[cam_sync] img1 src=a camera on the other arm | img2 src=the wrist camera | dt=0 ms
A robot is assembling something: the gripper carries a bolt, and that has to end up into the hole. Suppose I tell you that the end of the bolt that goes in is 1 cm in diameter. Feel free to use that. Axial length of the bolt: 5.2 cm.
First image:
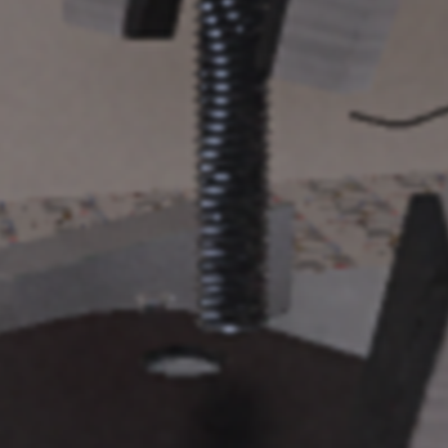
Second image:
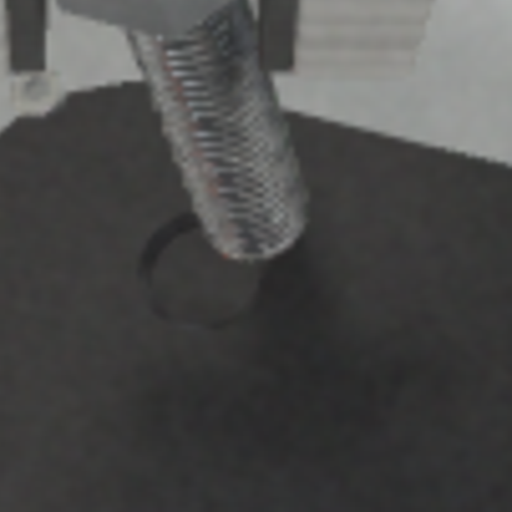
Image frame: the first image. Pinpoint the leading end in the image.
[231, 324]
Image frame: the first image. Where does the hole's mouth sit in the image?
[184, 359]
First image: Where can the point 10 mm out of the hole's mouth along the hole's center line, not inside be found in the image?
[184, 286]
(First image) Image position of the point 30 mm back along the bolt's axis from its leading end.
[232, 90]
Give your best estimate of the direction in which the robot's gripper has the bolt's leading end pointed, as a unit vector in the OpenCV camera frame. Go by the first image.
[0.06, 0.91, 0.42]
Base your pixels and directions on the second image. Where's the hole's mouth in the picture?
[203, 269]
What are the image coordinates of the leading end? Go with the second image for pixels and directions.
[255, 214]
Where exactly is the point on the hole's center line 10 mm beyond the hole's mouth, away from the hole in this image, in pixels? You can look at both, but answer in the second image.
[185, 222]
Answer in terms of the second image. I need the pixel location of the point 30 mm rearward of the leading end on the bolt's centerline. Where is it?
[197, 44]
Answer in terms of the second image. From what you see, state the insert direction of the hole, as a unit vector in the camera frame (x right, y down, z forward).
[0.18, 0.47, 0.87]
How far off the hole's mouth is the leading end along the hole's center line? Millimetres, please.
4.8 mm
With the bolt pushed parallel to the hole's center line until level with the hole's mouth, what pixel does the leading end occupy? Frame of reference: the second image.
[262, 237]
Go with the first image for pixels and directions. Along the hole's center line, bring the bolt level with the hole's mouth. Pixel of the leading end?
[231, 358]
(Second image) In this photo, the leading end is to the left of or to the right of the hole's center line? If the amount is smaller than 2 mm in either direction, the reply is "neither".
right
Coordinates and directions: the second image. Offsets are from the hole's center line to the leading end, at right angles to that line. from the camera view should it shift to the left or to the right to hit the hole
to the left
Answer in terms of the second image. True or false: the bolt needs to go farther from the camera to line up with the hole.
False
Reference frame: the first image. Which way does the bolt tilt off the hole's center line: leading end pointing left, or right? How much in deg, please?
right, 1°
